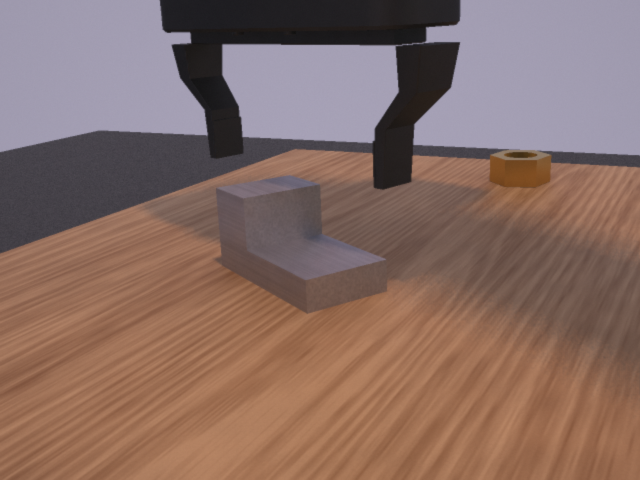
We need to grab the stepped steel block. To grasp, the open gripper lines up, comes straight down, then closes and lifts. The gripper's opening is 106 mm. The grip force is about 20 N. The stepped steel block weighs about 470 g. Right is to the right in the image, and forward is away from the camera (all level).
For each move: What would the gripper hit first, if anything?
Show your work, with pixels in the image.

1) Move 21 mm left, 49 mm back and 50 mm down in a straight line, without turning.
Path of the gripper's tip: (300, 168) to (253, 313)
Height above the table: 41 mm to -9 mm
After 61 mm, a finger hits the table at (368, 313).
Answer: The table
